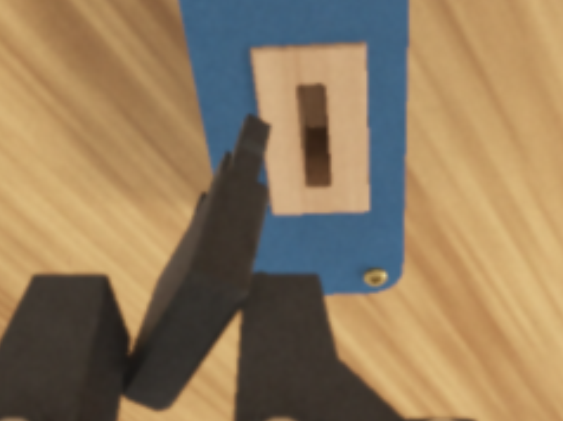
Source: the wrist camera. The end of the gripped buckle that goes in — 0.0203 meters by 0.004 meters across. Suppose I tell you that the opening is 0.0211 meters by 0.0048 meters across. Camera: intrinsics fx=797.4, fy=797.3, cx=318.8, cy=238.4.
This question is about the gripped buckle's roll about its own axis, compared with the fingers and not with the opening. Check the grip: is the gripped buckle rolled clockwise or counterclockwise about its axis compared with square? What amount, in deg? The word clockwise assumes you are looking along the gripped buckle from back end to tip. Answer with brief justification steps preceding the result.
Across its tip, its midline runs from (221, 157) to (245, 169)
Square in the fingers, that would run from (220, 163) to (246, 164)
So it's rolled about 29° clockwise
=> 29 degrees clockwise
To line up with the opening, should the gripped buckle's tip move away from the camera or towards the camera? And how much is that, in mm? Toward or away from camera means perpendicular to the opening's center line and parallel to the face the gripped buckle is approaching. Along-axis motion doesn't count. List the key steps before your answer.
Tip at (233, 163), opening at (314, 138)
Gap along the axis ≈ 10.7 mm
Pushed straight in, it lands at (239, 121)
Its miss has a component of 10.6 px towards the camera
Scale that way ≈ 5.01 px/mm
Offset = 10.6 / 5.01 = 2.1 mm
=> 2.1 mm away
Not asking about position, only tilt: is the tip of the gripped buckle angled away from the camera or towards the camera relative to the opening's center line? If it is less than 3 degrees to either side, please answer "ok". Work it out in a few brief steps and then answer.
If it were straight, the gripped buckle would be seen about 39° from end-on
It's seen about 35° from end-on
Its back end leans 39 - 35 = 4° towards the camera, so its tip points away from the camera
=> away
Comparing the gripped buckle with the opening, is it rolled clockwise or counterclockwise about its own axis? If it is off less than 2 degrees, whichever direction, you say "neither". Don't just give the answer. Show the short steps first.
Across its tip, its midline runs from (221, 157) to (245, 169)
Matched to the opening, that would run from (220, 163) to (246, 163)
So it's rolled about 32° clockwise
=> clockwise
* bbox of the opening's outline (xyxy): [294, 82, 332, 188]
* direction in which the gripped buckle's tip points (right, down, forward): [0.08, -0.63, 0.78]
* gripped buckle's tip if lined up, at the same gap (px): (313, 181)
